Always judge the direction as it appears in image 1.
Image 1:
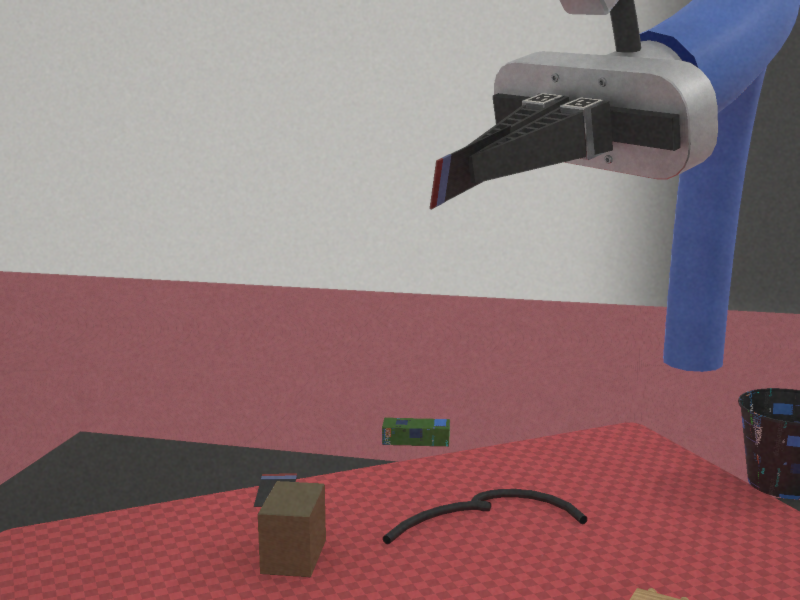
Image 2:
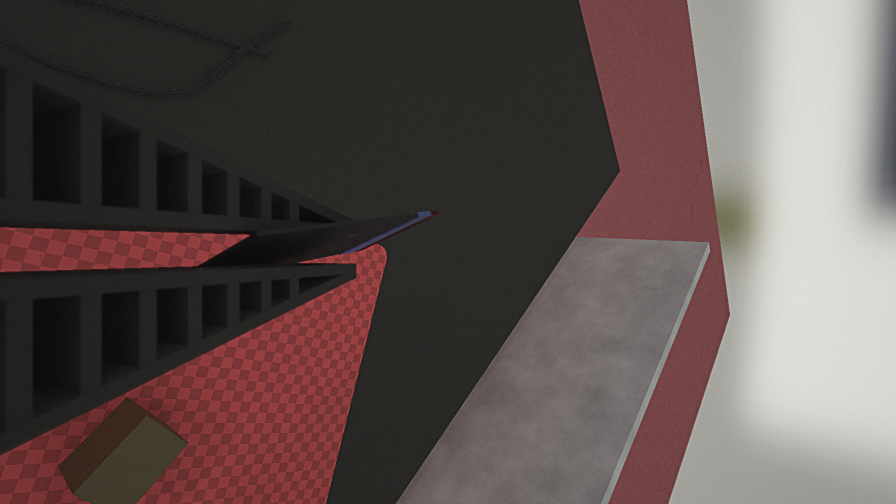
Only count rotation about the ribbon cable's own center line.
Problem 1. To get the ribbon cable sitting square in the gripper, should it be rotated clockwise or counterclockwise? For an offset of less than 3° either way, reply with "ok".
counterclockwise

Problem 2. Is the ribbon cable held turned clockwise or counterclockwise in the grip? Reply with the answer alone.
clockwise
